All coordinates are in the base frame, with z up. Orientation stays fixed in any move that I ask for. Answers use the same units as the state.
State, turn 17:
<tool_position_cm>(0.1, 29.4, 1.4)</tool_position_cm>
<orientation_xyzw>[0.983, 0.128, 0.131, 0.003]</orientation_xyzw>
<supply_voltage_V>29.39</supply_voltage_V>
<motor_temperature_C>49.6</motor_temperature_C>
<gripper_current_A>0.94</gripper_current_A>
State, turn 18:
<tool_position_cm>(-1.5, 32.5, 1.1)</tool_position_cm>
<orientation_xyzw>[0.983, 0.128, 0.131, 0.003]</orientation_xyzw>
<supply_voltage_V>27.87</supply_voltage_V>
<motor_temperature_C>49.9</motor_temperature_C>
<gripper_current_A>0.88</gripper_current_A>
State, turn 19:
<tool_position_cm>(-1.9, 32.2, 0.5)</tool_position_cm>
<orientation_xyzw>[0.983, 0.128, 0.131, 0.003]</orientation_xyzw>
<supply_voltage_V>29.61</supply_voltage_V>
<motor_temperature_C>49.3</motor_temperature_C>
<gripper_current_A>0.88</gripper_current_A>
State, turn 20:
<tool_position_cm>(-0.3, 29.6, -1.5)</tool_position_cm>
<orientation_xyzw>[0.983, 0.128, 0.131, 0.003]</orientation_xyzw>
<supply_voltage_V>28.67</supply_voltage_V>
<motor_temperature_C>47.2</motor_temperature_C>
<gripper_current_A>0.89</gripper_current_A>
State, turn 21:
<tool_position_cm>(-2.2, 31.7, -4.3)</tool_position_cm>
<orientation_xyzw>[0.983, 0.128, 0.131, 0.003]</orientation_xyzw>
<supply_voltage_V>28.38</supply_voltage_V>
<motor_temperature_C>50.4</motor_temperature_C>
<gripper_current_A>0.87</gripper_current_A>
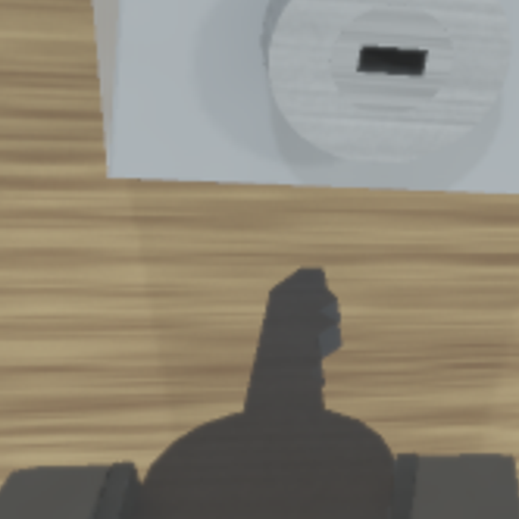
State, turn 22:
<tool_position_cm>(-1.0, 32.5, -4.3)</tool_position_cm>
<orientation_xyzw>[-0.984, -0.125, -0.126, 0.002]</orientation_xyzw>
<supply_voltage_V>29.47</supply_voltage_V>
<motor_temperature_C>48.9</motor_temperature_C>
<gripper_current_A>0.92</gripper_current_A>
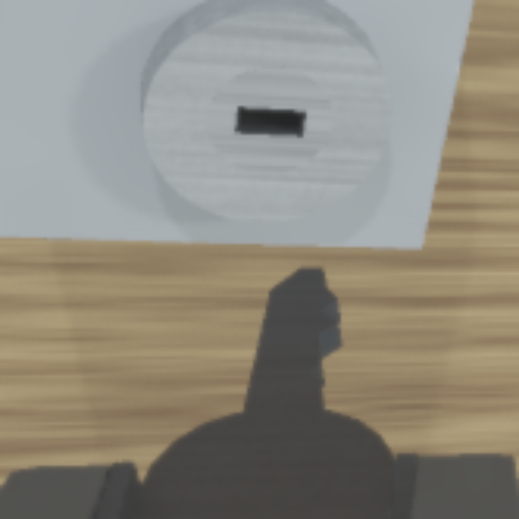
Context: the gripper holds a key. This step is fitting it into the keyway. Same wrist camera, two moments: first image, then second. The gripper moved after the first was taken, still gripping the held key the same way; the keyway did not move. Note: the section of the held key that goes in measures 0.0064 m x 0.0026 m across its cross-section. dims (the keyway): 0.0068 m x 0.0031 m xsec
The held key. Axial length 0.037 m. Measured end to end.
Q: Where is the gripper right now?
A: (-1.0, 32.5, -4.3)
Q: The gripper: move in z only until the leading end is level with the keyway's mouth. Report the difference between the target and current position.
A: (0.0, 0.0, -2.7)
